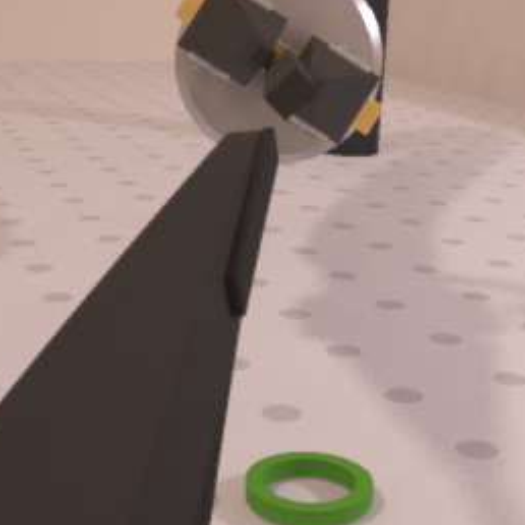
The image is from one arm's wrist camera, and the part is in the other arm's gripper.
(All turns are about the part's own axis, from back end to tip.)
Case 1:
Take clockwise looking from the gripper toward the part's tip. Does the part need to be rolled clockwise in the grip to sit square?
Yes
